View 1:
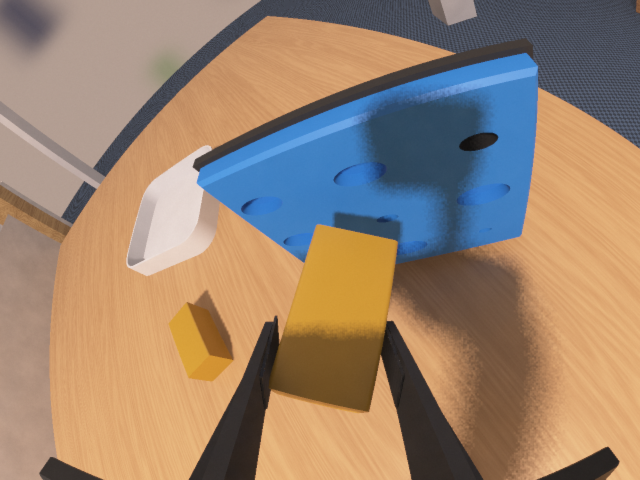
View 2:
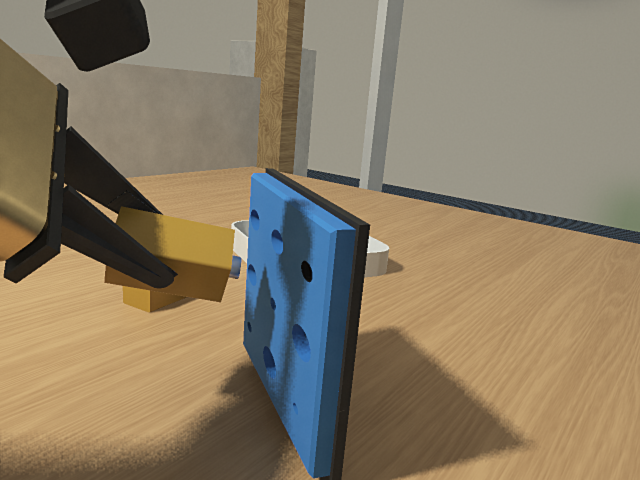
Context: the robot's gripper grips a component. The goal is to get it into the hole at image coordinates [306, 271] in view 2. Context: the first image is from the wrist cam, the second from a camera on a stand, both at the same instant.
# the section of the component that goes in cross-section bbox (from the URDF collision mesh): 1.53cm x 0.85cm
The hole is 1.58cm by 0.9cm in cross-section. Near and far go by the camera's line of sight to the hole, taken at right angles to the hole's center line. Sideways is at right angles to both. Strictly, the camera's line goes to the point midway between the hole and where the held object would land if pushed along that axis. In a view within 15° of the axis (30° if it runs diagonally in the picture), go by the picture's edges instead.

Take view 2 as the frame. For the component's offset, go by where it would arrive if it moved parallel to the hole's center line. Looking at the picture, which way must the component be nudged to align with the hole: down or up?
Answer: Down

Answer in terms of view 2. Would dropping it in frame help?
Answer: Yes

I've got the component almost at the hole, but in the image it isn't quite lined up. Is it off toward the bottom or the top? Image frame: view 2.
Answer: top

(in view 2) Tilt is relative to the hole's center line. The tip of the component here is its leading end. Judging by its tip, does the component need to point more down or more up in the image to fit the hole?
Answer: up

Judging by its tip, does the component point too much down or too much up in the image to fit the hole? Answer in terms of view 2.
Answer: down

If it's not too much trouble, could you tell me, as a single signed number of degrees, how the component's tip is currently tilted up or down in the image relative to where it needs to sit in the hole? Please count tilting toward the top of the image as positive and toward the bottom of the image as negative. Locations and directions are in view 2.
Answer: -13°

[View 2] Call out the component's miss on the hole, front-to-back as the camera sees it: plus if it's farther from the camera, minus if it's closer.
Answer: +59.9 mm

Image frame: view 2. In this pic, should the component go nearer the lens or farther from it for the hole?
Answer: Nearer

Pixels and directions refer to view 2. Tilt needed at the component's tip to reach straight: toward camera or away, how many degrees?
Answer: Away, 6°
